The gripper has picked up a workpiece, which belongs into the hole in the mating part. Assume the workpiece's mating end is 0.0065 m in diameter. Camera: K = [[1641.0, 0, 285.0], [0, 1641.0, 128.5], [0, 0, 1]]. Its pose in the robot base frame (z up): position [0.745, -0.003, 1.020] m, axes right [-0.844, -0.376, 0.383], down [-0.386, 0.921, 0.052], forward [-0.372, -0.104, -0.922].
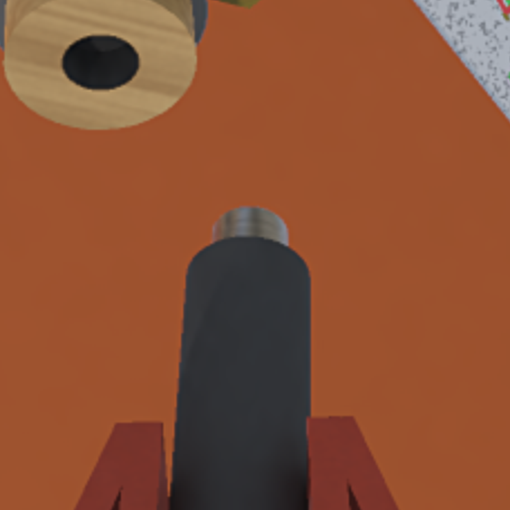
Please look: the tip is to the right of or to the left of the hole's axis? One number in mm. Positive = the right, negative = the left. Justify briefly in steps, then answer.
Tip at [250, 232], hole at [100, 63]
Gap along the axis ≈ 20.3 mm
Pushed straight in, it lands at [232, 66]
Its miss has a component of 131.0 px to the right
Scale that way ≈ 10.84 px/mm
Offset = 131.0 / 10.84 = 12.1 mm
So: 12.1
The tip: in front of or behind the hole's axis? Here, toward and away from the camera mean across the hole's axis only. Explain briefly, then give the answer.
Tip at [250, 232], hole at [100, 63]
Gap along the axis ≈ 20.3 mm
Pushed straight in, it lands at [232, 66]
Its miss has a component of 11.4 px away from the viewer
Scale that way ≈ 7.82 px/mm
Offset = 11.4 / 7.82 = 1.5 mm
So: Behind
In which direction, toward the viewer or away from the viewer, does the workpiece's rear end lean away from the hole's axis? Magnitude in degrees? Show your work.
If it were straight, the workpiece would be seen about 50° from end-on
It's seen about 46° from end-on
Its rear end leans 50 - 46 = 4° toward the viewer, so its tip points away from the viewer
So: Toward, 4°
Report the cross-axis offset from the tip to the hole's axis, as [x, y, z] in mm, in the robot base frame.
[10.9, 4.5, -2.9]
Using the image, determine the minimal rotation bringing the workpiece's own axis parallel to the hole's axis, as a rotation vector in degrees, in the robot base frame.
[0, -5, 5]
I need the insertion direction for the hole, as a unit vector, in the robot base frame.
[0.10, -0.70, -0.71]
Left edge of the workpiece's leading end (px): [211, 232]
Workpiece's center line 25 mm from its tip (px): [241, 476]
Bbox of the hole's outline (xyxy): [61, 34, 139, 90]
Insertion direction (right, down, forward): [-0.10, -0.72, 0.69]
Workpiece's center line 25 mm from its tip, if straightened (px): [277, 489]
